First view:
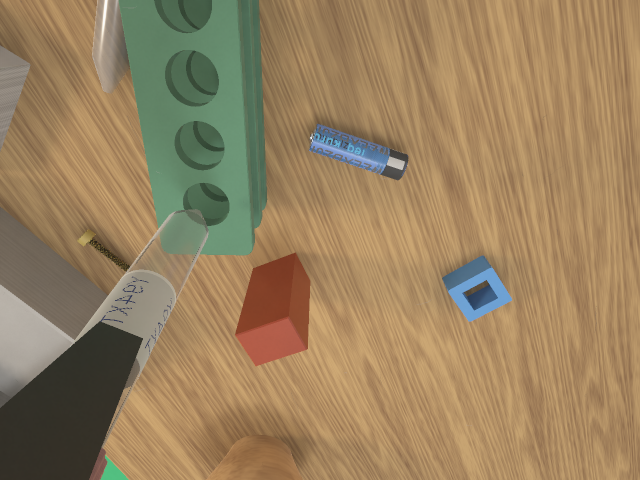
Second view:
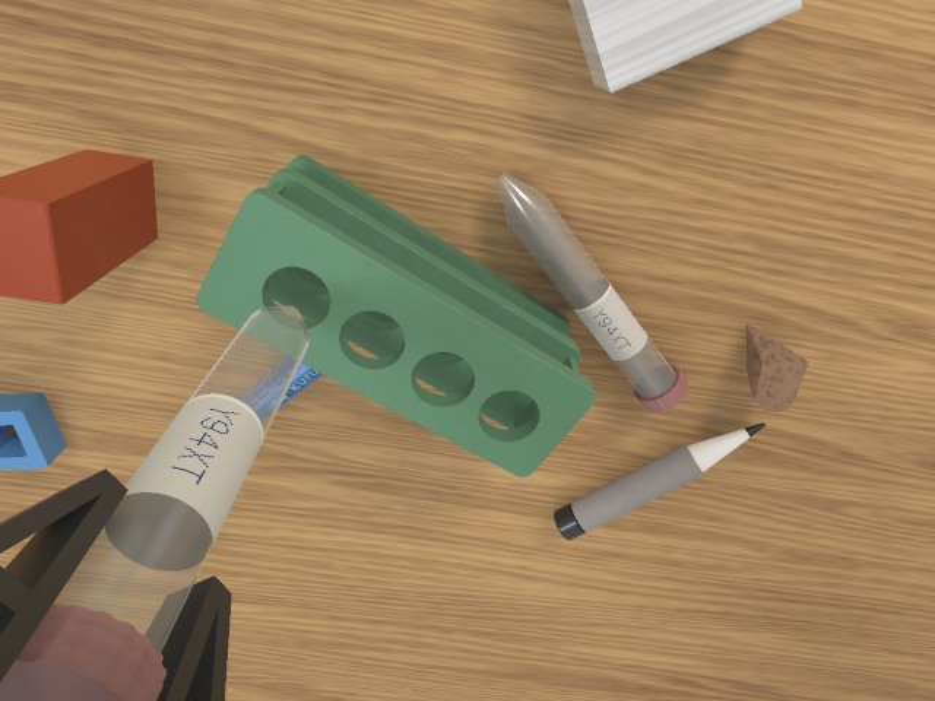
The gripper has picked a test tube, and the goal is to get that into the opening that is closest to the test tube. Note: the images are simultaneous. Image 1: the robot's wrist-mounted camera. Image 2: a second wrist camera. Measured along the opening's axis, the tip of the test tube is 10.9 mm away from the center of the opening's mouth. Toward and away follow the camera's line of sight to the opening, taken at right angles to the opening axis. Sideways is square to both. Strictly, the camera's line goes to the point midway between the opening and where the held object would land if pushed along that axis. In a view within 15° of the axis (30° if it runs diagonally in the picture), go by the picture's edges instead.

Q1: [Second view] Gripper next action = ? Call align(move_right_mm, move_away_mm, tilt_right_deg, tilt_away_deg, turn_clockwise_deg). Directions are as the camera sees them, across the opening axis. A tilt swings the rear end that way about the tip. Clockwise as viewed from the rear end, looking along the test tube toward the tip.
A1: align(-0.7, 1.2, 0, 0, 0)
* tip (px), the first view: x=196, y=213
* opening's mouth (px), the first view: x=206, y=204
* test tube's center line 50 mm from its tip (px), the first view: x=153, y=284
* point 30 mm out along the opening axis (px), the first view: x=186, y=237
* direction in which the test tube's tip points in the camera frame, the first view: [0.00, -0.46, 0.89]
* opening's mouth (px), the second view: x=296, y=299
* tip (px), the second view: x=291, y=312
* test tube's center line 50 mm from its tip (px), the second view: x=229, y=415
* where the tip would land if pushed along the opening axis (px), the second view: x=300, y=296
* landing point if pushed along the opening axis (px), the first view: x=203, y=203
